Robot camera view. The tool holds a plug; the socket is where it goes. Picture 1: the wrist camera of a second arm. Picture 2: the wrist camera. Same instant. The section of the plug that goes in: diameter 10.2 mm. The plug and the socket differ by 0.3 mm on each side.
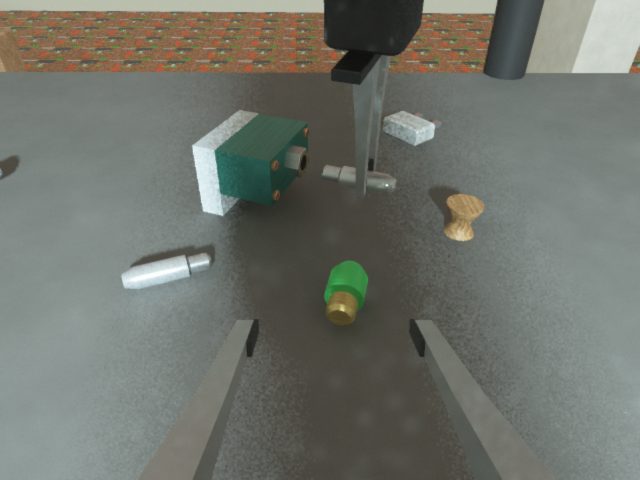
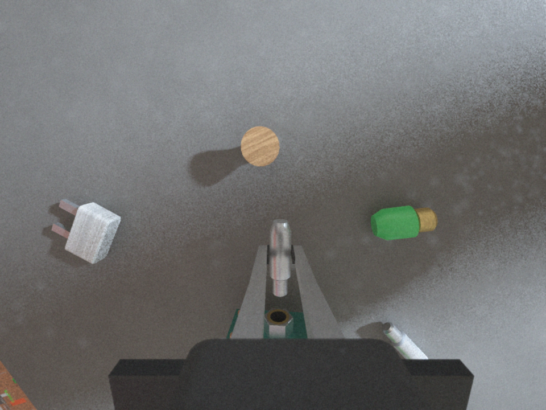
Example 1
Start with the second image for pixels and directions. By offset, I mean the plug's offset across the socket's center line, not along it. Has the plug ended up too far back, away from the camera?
Yes
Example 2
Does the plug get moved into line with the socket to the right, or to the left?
left
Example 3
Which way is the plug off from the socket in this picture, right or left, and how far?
Right, 1.1 mm
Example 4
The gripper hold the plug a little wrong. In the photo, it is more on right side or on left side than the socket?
Right side
